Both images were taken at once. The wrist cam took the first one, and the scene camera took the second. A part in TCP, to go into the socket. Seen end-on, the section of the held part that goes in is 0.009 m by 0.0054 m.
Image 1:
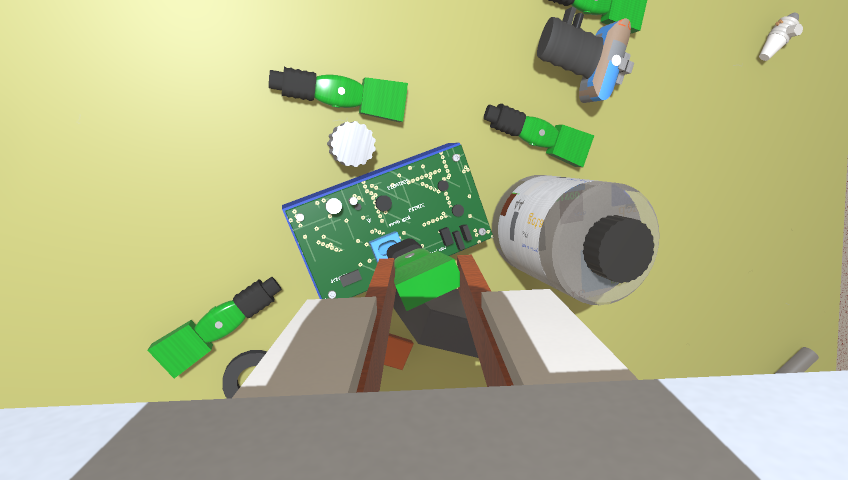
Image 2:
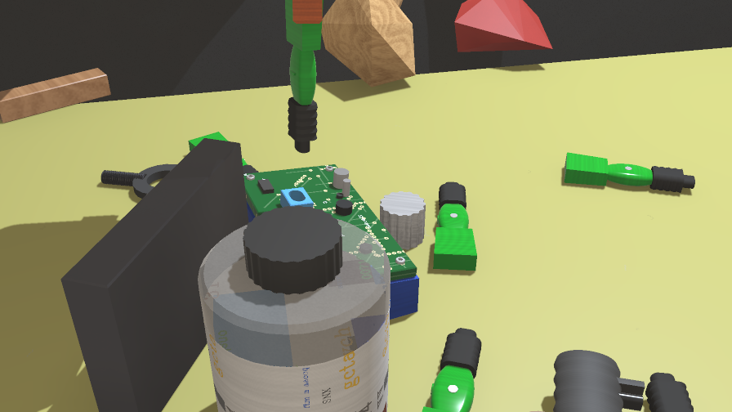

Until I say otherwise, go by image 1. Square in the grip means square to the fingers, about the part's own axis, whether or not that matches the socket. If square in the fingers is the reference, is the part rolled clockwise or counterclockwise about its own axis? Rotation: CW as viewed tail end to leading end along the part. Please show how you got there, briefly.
Across its leading end, its midline runs from (393, 254) to (410, 246)
Square in the fingers, that would run from (392, 251) to (410, 250)
So it's rolled about 20° counterclockwise
So: Counterclockwise

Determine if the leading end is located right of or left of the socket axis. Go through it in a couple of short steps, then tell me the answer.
Leading end at (401, 250), socket at (388, 247)
Gap along the axis ≈ 24.7 mm
Pushed straight in, it lands at (391, 245)
Its miss has a component of 3.8 px right
Scale that way ≈ 1.98 px/mm
Offset = 3.8 / 1.98 = 1.9 mm
So: Right

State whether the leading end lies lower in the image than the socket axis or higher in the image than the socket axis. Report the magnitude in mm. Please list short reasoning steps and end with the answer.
Leading end at (401, 250), socket at (388, 247)
Gap along the axis ≈ 24.7 mm
Pushed straight in, it lands at (391, 245)
Its miss has a component of 2.3 px up in the image
Scale that way ≈ 2.0 px/mm
Offset = 2.3 / 2.0 = 1.2 mm
So: 1.2 mm higher

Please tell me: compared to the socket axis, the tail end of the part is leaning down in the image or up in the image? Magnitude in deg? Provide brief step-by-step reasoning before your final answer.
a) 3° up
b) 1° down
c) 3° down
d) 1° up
Leading end at (401, 250)
50 mm back along its center line: (420, 272)
If it were straight, that would be at (429, 265)
The difference has a component of 6.7 px down in the image
At about 2.84 px/mm, that's 6.7 / 2.84 = 2.4 mm
Its tail end leans asin(2.4 / 50) = 3° that way, so its leading end points up in the image
So: c

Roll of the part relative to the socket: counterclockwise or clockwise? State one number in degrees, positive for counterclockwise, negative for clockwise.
2
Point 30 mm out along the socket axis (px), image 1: (399, 254)
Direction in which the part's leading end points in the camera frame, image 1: [-0.18, -0.13, 0.98]
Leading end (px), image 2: (302, 149)
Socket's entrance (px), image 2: (297, 195)
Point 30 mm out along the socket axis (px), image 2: (300, 136)
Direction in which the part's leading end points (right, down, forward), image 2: [-0.05, 0.89, 0.45]
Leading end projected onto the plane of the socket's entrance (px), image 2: (299, 198)

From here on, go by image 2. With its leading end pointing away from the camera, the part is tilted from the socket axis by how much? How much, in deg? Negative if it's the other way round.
-4
